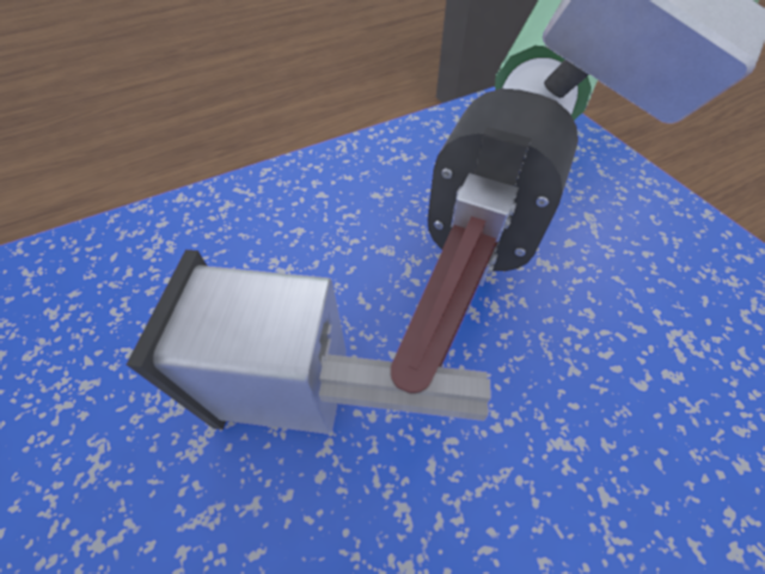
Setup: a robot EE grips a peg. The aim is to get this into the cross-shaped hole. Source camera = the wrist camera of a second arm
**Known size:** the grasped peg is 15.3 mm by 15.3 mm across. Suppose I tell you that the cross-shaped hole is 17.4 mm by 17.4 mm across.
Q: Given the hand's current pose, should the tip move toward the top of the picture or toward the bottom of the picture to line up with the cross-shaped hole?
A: up
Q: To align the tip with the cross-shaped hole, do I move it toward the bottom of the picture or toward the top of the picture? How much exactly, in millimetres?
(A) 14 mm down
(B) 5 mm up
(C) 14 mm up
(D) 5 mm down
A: C
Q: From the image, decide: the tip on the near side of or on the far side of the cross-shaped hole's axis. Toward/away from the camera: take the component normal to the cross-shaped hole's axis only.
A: near side
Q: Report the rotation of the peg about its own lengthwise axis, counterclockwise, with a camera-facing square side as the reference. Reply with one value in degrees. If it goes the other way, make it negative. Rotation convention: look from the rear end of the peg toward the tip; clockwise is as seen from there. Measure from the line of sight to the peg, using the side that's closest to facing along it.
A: -20
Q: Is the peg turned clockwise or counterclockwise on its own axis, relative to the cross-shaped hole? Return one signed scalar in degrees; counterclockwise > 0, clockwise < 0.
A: 0
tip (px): (324, 377)
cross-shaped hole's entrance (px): (325, 339)
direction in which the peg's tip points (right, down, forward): [-0.99, -0.10, 0.08]
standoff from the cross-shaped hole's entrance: 3 mm
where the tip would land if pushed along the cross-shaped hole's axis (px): (317, 376)
